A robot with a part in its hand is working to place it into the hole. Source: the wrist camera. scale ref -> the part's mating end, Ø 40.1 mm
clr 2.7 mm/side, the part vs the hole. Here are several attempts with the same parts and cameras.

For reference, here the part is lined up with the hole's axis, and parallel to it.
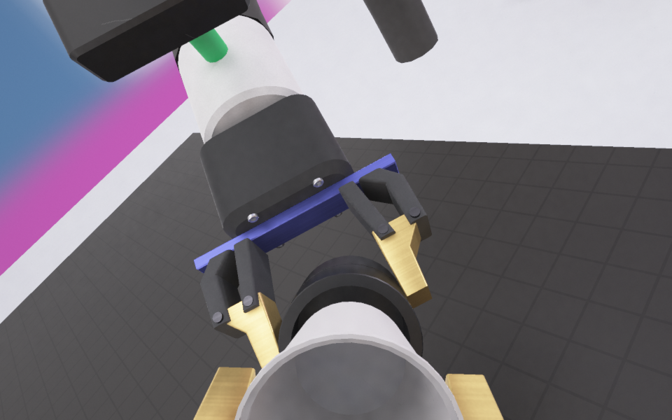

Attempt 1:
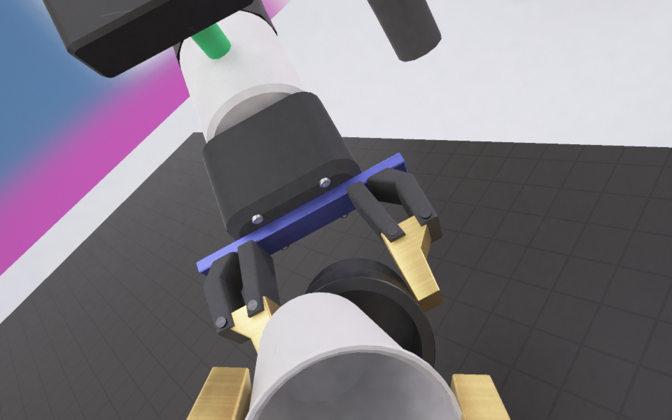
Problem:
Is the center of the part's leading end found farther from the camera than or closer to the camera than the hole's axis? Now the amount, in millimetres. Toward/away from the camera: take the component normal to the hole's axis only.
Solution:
Closer, 2.7 mm

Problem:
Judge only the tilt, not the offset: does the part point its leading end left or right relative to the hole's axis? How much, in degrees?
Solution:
Left, 13°

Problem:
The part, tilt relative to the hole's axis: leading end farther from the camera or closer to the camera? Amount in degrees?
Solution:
Closer, 4°
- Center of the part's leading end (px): x=317, y=348
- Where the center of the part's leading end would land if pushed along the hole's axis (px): x=319, y=340

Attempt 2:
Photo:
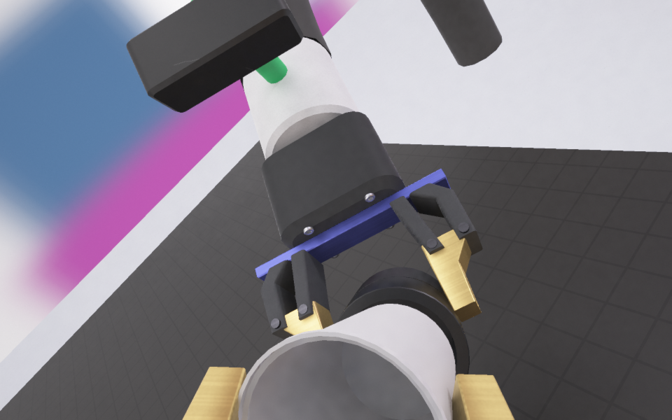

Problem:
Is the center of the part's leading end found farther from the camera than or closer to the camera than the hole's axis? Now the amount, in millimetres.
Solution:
Closer, 6.4 mm

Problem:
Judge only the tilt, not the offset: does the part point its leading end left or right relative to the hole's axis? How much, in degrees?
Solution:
Right, 10°
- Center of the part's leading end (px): x=395, y=362
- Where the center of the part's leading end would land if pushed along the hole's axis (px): x=398, y=340

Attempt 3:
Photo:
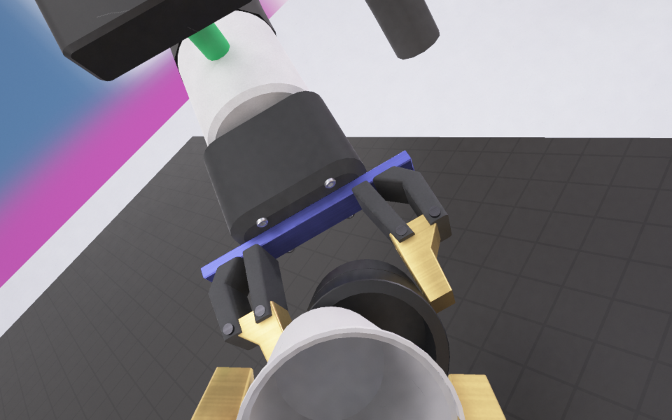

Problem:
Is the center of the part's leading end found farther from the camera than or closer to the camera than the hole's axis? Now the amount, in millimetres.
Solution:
Farther, 1.7 mm

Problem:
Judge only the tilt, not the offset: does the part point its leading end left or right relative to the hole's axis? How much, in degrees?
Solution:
Left, 8°

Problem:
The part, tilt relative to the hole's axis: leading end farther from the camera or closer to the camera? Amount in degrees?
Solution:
Farther, 3°
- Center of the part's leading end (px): x=329, y=364
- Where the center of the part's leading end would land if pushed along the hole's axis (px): x=330, y=360

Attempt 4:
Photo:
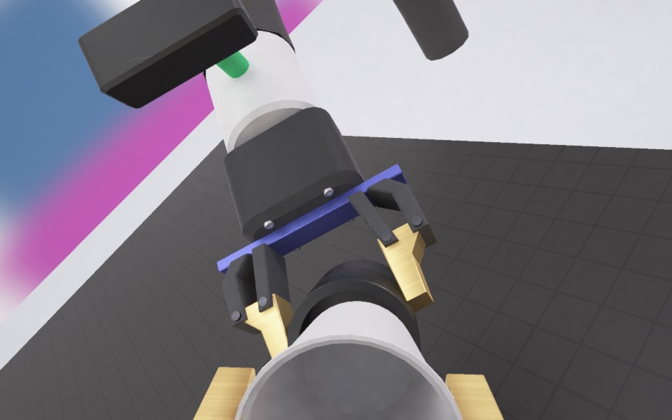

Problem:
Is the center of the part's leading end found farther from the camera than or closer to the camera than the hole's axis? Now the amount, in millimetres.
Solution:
Closer, 6.3 mm

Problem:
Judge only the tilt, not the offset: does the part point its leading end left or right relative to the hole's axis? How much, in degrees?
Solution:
Left, 2°

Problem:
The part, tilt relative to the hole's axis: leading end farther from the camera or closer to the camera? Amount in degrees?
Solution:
Farther, 1°
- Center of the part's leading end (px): x=357, y=358
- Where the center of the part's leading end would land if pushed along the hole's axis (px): x=363, y=333

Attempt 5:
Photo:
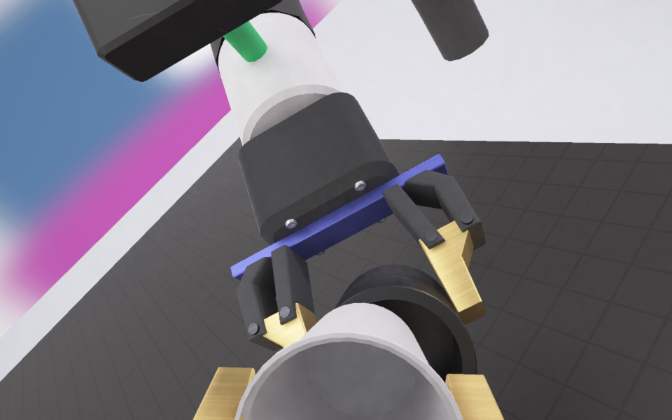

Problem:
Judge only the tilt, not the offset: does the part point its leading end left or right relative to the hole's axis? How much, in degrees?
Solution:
Left, 1°

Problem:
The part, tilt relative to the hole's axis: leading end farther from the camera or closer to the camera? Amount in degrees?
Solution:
0°
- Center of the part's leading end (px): x=361, y=360
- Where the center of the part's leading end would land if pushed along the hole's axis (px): x=362, y=359
